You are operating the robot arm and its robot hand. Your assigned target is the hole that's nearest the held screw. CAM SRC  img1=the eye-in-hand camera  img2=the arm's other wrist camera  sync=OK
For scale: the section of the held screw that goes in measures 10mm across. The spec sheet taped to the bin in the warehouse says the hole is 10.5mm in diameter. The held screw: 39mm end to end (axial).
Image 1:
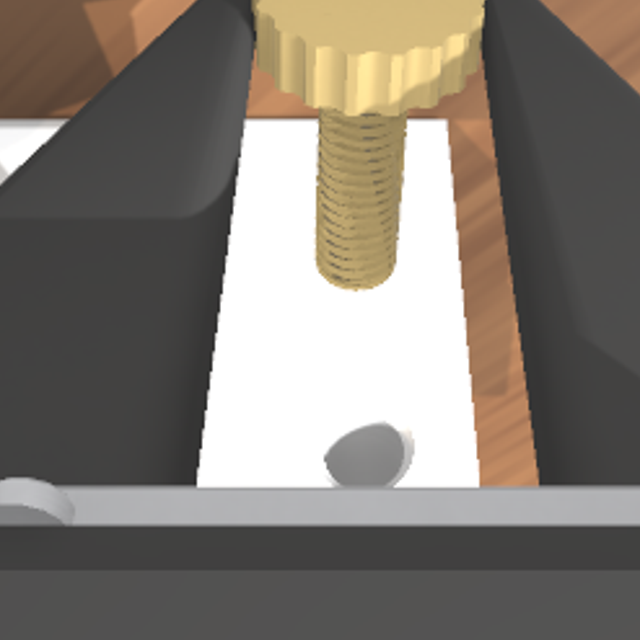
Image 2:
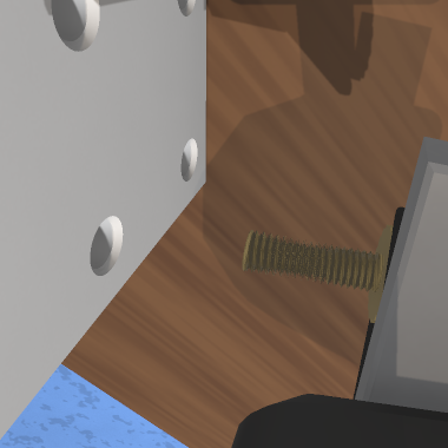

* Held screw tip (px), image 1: (355, 261)
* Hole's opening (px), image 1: (363, 445)
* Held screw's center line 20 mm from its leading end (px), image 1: (362, 130)
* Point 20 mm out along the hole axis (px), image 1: (363, 345)
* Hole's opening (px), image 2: (107, 245)
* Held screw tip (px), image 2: (246, 250)
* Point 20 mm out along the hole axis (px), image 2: (202, 262)
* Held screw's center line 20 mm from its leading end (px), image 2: (332, 264)
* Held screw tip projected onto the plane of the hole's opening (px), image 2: (120, 228)
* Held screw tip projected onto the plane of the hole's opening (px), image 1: (356, 404)
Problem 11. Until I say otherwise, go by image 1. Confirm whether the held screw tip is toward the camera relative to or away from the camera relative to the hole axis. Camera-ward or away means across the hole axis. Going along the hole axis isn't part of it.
Away
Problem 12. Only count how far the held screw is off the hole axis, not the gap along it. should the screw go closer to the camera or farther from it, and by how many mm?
closer to the camera, 5.8 mm
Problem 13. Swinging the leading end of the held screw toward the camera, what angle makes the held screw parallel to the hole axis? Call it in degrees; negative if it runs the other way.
-3
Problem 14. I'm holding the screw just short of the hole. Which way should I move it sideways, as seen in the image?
Right.
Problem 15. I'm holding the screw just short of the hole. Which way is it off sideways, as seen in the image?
Left.
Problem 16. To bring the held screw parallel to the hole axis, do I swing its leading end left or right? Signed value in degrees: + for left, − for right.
-3
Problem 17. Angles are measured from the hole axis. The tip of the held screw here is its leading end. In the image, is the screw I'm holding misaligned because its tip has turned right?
No
